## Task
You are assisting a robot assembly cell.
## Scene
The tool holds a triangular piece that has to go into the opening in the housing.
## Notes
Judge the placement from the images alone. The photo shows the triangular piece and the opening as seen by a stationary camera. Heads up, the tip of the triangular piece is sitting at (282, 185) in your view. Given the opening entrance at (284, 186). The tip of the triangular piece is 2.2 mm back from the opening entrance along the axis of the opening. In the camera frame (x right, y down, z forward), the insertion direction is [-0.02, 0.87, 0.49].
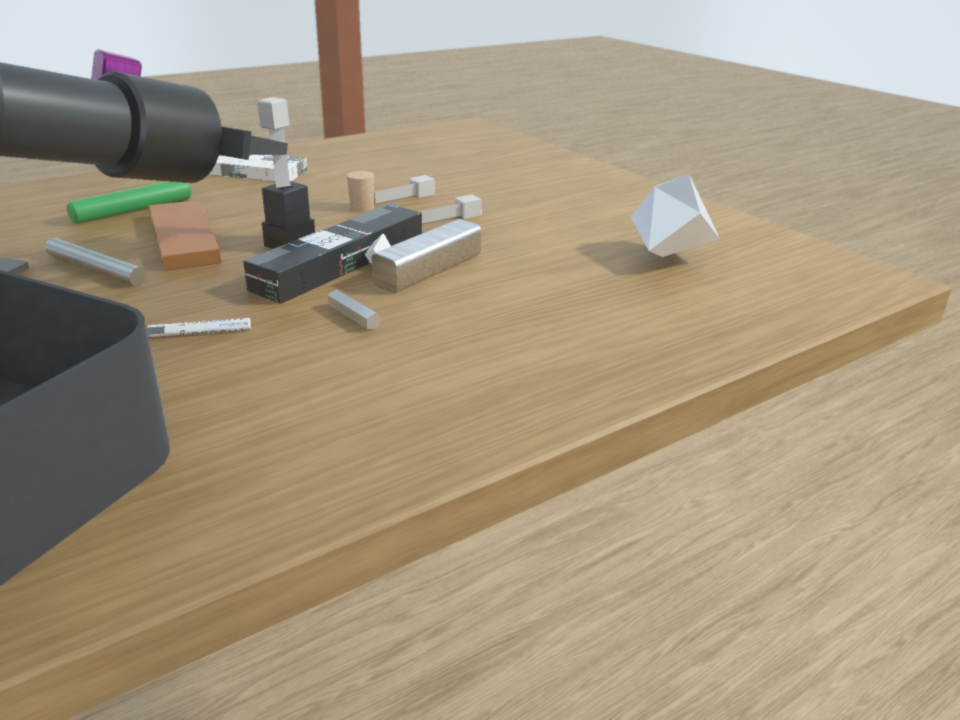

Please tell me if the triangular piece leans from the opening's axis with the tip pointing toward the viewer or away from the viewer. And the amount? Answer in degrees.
toward, 2°
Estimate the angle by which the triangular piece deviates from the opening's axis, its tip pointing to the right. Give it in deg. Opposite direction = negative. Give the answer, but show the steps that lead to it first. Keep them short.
Tip at (282, 185)
50 mm back along its center line: (273, 115)
If it were straight, that would be at (275, 115)
The difference has a component of 1.7 px to the left
At about 1.48 px/mm, that's 1.7 / 1.48 = 1.1 mm
Its top leans asin(1.1 / 50) = 1° that way, so its tip points to the right
Final answer: 1
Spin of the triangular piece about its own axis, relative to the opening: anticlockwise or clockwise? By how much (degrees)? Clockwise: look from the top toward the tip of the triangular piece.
Hard to tell from this view: probably between 9° clockwise and 23° anticlockwise. A closer look or another angle would help.
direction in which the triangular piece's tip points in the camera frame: [0.01, 0.88, 0.47]
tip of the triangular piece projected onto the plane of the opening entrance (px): (282, 188)
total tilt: 2°
